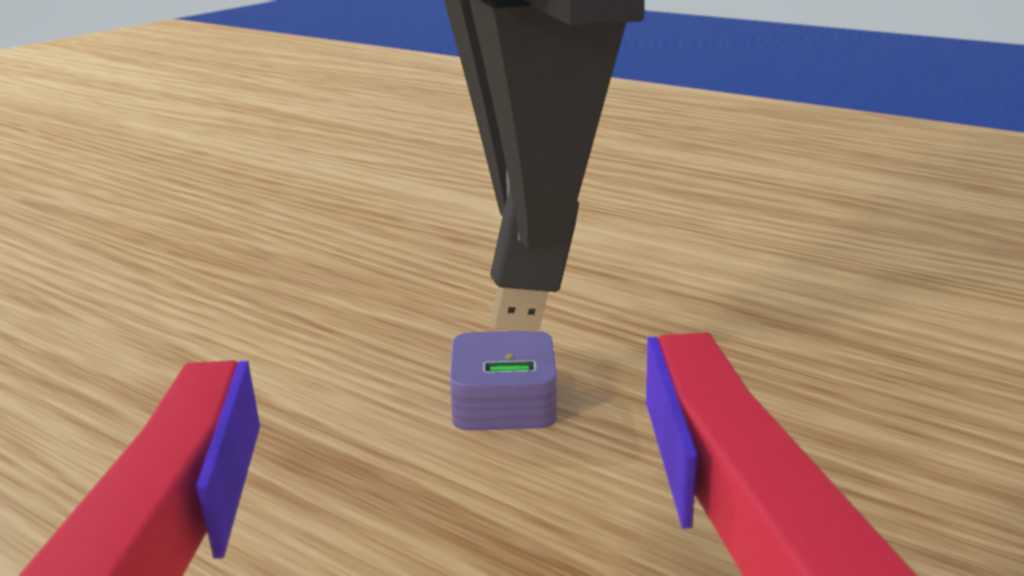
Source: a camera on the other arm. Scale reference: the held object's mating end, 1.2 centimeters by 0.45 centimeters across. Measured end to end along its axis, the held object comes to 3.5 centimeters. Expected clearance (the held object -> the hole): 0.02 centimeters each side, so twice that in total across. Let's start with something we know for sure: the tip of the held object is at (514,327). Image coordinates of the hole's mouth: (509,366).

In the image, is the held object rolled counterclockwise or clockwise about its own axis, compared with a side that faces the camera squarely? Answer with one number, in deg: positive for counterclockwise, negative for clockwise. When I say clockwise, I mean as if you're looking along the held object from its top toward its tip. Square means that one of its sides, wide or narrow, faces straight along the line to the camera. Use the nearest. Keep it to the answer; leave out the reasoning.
+21
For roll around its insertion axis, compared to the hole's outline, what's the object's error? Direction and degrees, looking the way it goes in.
Counterclockwise 14°
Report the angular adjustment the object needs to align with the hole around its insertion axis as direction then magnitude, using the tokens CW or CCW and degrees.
CW 14
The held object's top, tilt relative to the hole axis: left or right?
Right
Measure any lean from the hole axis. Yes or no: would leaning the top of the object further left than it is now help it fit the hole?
yes
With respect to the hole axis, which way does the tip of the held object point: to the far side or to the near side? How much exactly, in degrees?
Near side, 1 degree
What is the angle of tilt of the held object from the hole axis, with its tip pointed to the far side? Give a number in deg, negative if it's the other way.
-1
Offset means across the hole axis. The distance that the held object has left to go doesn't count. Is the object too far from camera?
Yes
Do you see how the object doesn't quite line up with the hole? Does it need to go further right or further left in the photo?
It needs to go further left.
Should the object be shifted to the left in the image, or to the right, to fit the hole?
It should be shifted to the left.
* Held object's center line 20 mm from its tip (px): (531,254)
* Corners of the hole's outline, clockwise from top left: (485,362), (533,361), (534,370), (484,371)
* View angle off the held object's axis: 66 degrees
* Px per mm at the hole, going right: 3.9
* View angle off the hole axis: 62 degrees
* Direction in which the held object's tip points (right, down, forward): [-0.21, 0.90, 0.38]
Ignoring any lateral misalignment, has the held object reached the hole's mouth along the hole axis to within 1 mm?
No
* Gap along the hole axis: 10.0 mm
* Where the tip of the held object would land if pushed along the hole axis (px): (515,362)
